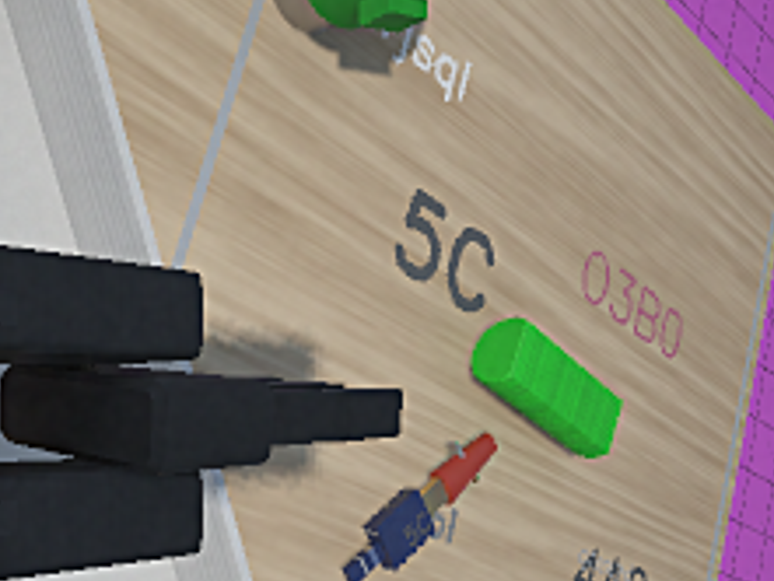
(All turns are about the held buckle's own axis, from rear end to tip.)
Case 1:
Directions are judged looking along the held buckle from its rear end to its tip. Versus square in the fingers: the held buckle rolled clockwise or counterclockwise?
clockwise
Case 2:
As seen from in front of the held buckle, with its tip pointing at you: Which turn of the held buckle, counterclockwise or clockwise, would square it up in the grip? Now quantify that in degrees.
6 deg clockwise
